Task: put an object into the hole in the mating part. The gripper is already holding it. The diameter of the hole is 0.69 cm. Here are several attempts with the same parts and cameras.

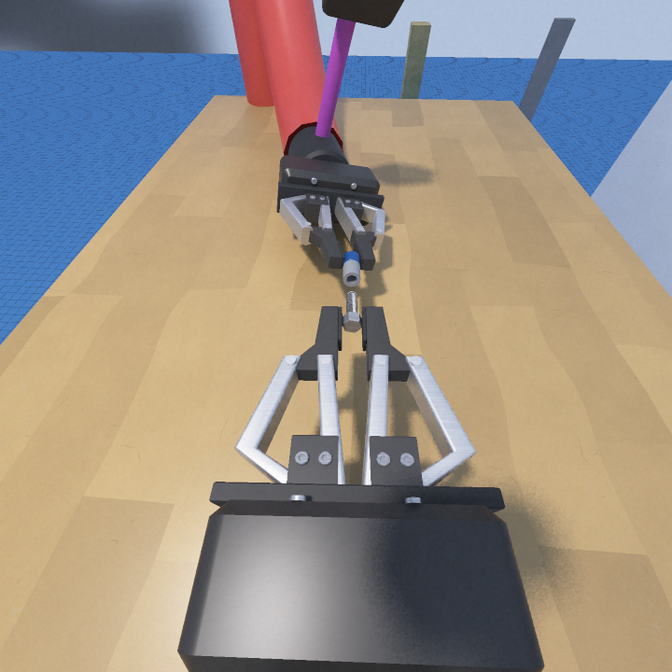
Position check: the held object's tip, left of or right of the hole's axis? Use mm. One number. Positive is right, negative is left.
-0.2
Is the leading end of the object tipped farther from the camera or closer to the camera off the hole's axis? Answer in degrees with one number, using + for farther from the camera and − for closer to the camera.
0
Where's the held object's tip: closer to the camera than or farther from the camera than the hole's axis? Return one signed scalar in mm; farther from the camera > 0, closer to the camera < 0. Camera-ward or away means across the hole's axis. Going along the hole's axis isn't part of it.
-11.8

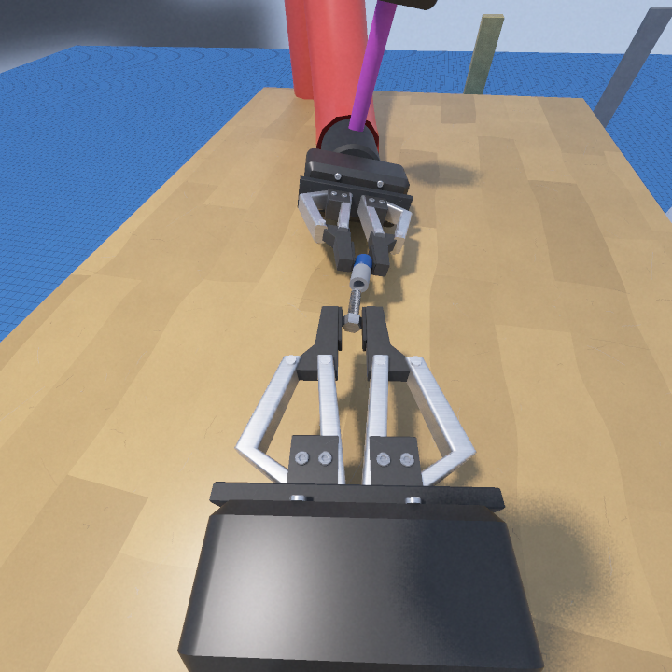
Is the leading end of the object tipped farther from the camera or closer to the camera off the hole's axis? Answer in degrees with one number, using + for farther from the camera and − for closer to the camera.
-7
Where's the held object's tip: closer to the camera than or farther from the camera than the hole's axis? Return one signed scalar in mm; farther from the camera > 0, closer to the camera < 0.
-6.7

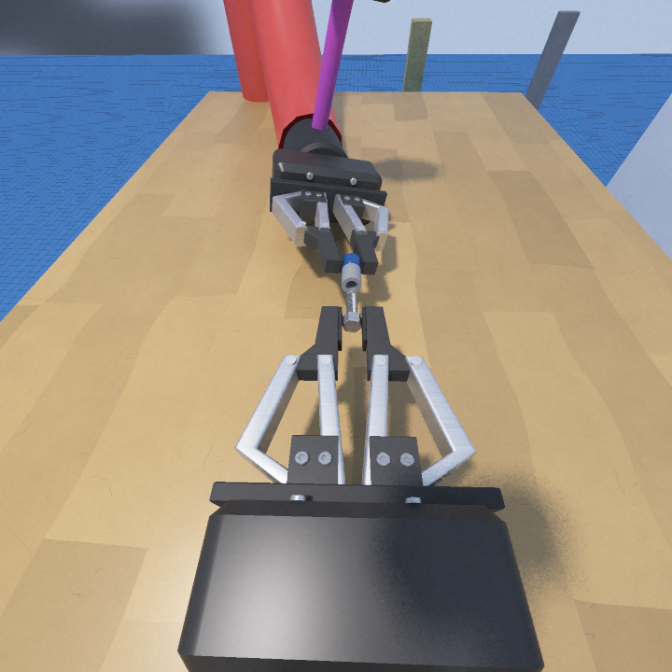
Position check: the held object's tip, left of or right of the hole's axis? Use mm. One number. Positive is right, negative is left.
0.0
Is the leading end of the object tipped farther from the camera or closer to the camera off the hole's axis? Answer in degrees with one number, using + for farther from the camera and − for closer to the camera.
0
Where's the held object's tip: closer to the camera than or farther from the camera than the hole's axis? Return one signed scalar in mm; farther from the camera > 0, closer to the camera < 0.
0.0

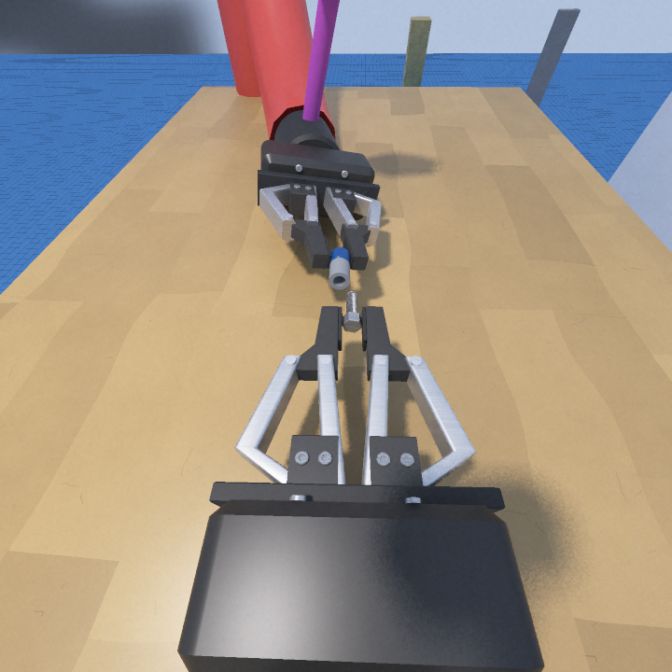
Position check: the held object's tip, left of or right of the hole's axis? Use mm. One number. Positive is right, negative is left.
6.8
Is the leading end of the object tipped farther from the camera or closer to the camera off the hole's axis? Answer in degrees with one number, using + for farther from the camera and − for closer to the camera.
0
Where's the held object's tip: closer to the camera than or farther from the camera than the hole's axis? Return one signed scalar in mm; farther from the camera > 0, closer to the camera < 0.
7.5

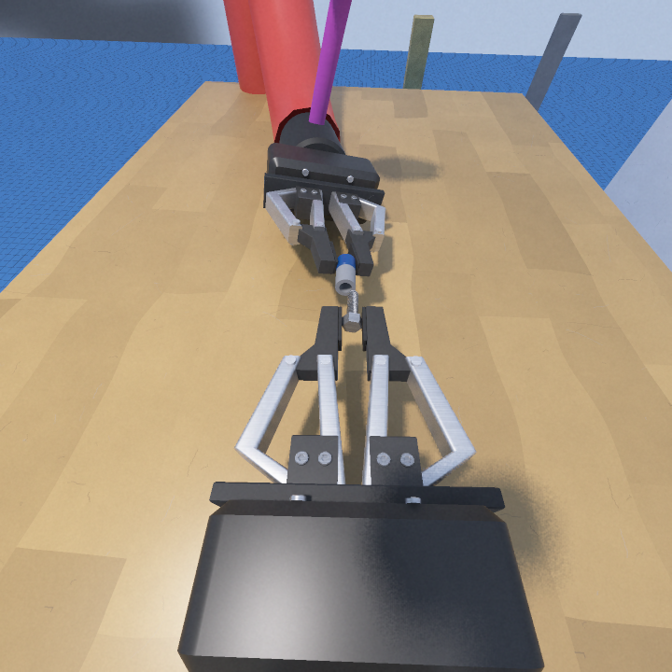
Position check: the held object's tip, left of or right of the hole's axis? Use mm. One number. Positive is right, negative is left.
4.1
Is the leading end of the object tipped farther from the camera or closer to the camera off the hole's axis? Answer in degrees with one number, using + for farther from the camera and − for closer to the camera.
-3
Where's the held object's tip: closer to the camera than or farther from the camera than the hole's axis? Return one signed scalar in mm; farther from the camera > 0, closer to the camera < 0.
2.2

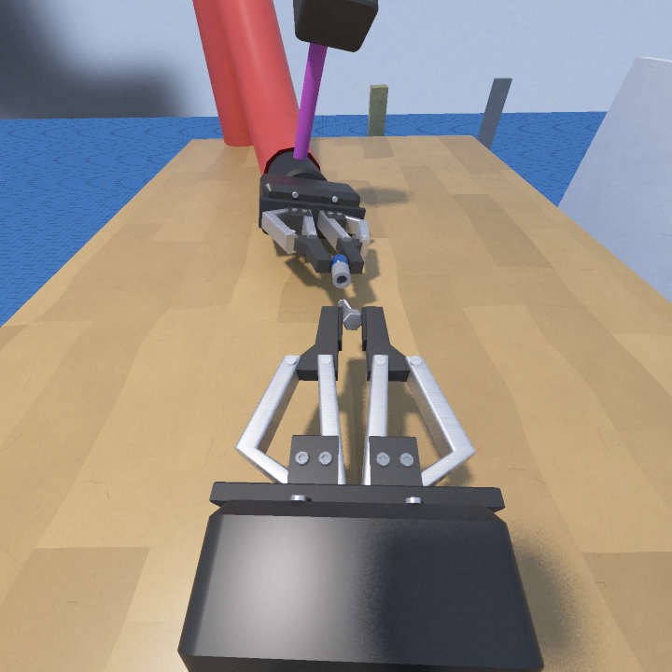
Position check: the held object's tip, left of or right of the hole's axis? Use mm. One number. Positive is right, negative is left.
-1.5
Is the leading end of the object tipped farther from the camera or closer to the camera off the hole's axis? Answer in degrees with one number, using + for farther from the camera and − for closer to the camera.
11
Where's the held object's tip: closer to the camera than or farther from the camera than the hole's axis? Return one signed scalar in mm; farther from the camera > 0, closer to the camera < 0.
0.9

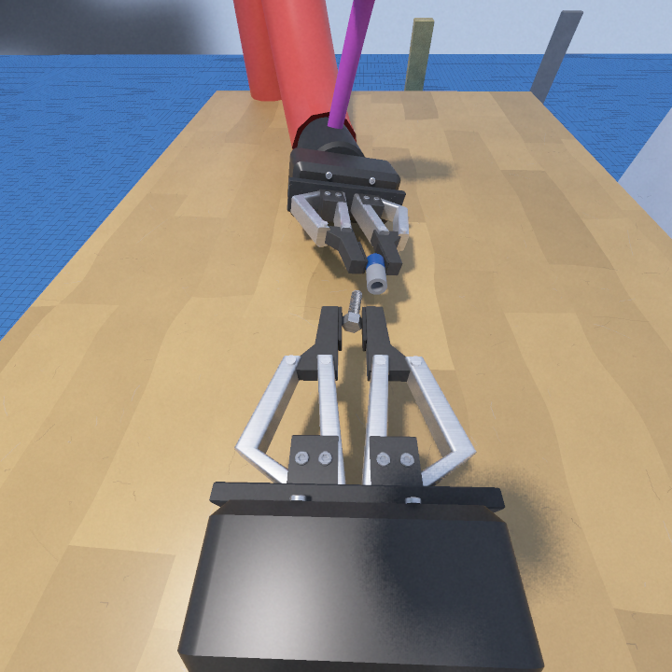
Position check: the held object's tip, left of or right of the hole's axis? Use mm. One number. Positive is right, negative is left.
-11.3
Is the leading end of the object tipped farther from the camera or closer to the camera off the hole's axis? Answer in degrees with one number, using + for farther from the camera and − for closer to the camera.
-3

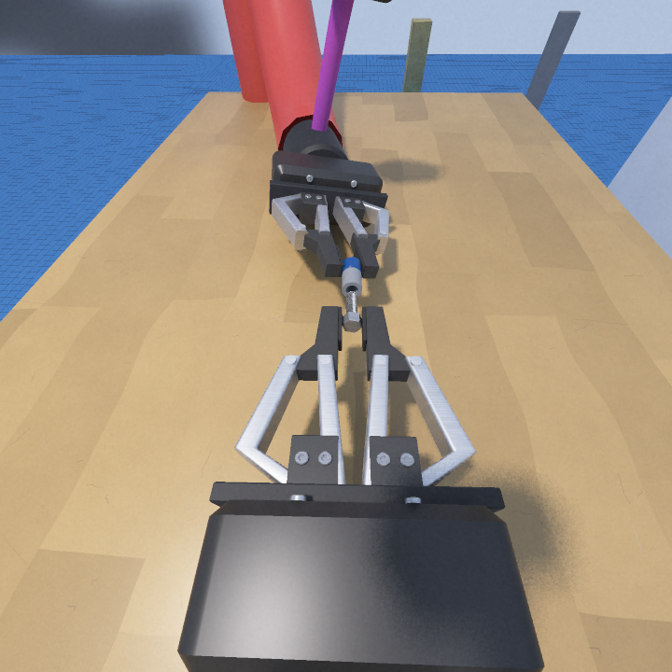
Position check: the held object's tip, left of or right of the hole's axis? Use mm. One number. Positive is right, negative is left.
-0.2
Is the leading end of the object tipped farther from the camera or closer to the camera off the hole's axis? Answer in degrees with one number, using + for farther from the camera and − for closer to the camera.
0
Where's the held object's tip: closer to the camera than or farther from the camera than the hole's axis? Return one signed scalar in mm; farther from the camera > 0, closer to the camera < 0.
-0.2
